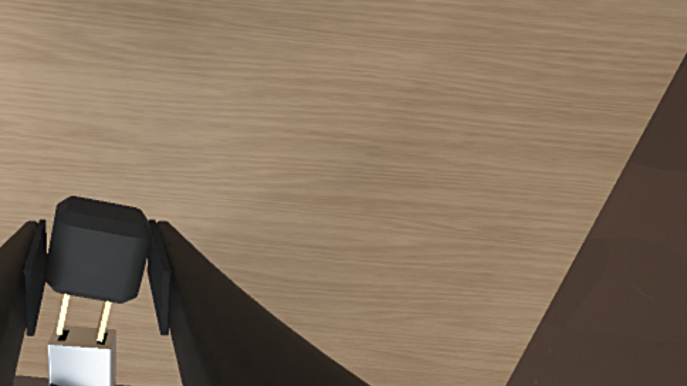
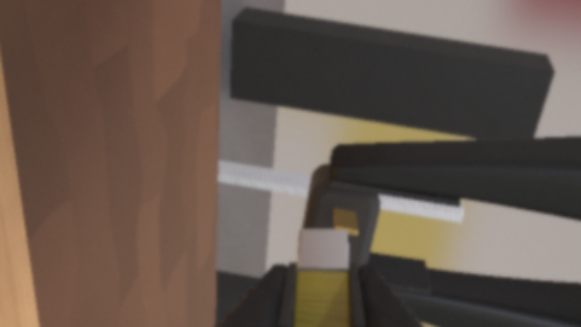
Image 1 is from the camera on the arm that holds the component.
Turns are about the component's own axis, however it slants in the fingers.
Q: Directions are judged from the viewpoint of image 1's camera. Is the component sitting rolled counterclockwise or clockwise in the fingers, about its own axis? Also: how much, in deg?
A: 1° counterclockwise

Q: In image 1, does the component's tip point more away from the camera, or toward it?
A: away
